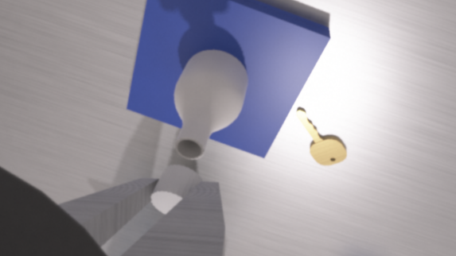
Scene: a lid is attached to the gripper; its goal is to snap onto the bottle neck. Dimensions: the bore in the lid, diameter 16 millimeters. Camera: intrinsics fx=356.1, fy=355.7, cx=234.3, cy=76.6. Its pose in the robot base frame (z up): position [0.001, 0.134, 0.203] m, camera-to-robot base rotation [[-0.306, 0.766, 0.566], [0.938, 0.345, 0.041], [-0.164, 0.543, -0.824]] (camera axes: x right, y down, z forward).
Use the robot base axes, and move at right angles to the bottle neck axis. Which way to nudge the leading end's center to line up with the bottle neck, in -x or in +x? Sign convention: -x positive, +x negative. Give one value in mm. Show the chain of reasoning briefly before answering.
Move right ≈ -2.4 mm, along [0.00, 1.00, 0.00]
Move away from the camera ≈ -5.5 mm, along [1.00, 0.00, 0.00]
x: -2.4 × 0.0 + -5.5 × 1.0 = -5.5 mm
Final answer: +5.5
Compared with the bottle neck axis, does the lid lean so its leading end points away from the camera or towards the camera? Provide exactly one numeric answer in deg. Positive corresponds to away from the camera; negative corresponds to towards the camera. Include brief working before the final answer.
If it were straight, the lid would be seen about 52° from end-on
It's seen about 58° from end-on
Its tail end leans 58 - 52 = 6° away from the camera, so its leading end points towards the camera
Final answer: -6
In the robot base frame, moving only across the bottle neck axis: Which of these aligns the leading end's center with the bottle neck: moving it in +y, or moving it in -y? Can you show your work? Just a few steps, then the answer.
Move right ≈ -2.4 mm, along [0.00, 1.00, 0.00]
Move away from the camera ≈ -5.5 mm, along [1.00, 0.00, 0.00]
y: -2.4 × 1.0 + -5.5 × 0.0 = -2.4 mm
Final answer: -y
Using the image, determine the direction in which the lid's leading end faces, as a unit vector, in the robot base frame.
[-0.11, 0.07, -0.99]
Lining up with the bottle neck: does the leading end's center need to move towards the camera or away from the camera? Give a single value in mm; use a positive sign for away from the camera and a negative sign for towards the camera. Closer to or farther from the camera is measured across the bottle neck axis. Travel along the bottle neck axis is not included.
-5.5
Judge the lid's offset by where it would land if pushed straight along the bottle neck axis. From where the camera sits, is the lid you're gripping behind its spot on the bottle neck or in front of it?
Behind
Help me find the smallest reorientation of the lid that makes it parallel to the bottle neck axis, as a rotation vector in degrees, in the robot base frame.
[-4, -6, 0]
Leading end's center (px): [183, 178]
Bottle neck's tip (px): [189, 149]
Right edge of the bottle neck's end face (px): [203, 154]
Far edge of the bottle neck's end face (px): [185, 158]
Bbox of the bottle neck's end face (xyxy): [174, 137, 204, 160]
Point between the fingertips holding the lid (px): [180, 186]
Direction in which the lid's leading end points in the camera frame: [0.26, -0.60, 0.76]
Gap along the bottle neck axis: 13.7 mm
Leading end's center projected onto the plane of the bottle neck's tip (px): [191, 157]
